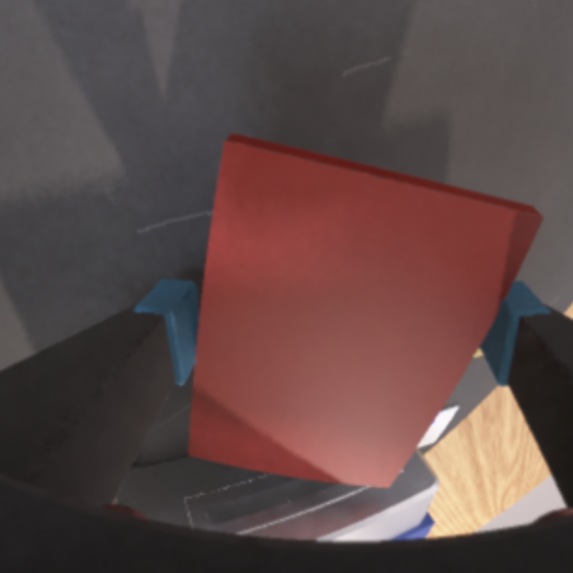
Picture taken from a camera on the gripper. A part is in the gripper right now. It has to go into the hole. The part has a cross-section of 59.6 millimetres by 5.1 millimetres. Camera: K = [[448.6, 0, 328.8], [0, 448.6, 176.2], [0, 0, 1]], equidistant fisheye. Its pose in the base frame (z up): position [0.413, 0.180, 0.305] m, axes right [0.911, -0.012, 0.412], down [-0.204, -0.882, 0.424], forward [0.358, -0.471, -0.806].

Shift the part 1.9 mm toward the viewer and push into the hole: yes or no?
No. That move goes the wrong way. Tilt the part's tail end 16° to the left and 3° toward the viewer, pivoting on its tip. Turn it 26° anticlockwise, as seen from its tail end. Move the part 1.9 mm away from the viewer. Then push it straight in.
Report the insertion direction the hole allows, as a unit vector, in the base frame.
[0.00, -1.00, 0.00]
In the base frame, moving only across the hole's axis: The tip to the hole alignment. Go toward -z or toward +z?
-z
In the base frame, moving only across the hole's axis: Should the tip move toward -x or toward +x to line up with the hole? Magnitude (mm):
+x, 0.1 mm
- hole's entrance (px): (294, 490)
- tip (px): (290, 469)
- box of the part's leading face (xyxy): [188, 441, 388, 488]
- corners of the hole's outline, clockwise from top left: (203, 507), (372, 449), (381, 465), (209, 526)
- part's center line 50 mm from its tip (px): (333, 358)
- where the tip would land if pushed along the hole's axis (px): (295, 494)
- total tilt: 16°
